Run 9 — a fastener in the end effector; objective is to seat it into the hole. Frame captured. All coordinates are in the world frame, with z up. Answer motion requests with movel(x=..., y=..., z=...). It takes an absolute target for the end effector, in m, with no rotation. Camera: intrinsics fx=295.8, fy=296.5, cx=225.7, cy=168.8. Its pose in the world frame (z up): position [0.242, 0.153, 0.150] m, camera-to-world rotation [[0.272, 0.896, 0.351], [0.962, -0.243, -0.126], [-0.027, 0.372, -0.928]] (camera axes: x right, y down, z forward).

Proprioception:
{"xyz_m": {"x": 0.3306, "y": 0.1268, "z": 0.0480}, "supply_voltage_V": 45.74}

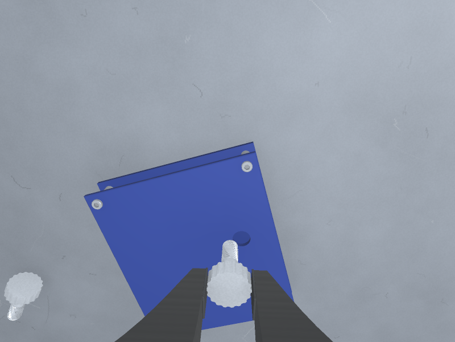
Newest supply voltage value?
45.74 V
